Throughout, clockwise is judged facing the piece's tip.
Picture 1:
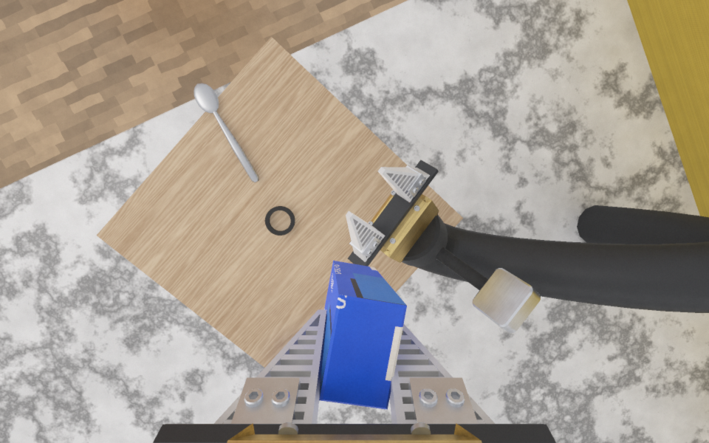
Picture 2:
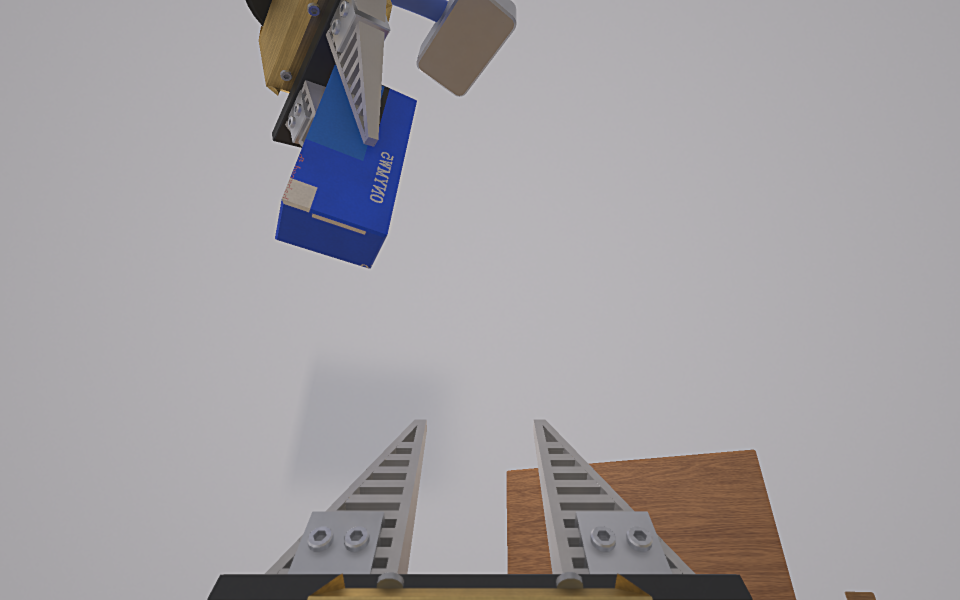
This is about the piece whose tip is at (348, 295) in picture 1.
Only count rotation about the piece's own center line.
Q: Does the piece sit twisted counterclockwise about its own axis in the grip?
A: Yes

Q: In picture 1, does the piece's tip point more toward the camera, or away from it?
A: Away

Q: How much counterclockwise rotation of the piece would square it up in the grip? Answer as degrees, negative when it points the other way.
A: -10
